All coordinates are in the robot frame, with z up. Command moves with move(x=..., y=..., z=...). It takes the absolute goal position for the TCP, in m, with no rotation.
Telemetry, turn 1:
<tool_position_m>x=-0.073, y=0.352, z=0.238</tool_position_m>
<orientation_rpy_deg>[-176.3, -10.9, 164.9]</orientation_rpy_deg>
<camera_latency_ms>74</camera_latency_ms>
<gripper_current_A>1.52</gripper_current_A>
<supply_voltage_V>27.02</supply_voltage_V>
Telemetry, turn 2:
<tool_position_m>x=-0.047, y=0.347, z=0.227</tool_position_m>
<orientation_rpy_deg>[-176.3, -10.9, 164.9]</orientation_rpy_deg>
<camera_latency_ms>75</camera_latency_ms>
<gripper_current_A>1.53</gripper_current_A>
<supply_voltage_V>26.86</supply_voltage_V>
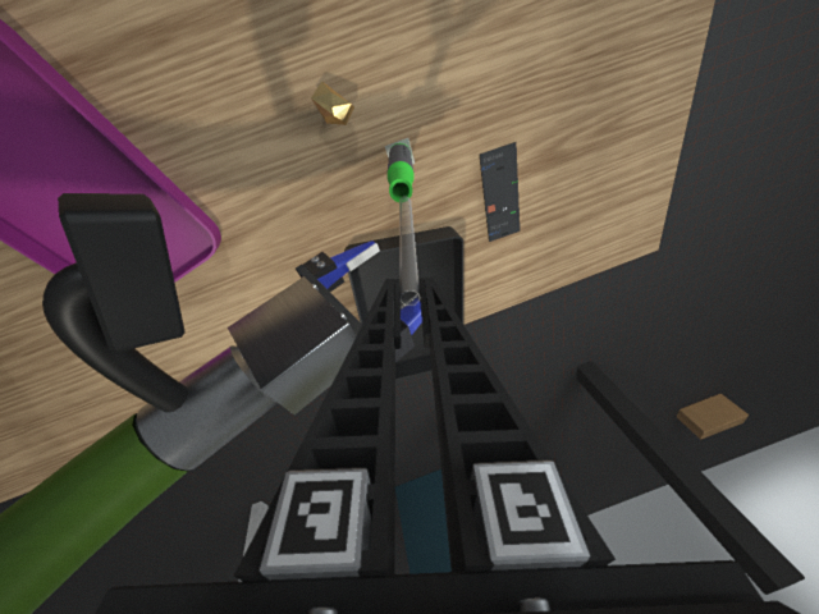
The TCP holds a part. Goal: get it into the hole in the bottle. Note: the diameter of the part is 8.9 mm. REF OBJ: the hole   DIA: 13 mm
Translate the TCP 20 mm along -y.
move(x=-0.047, y=0.327, z=0.227)
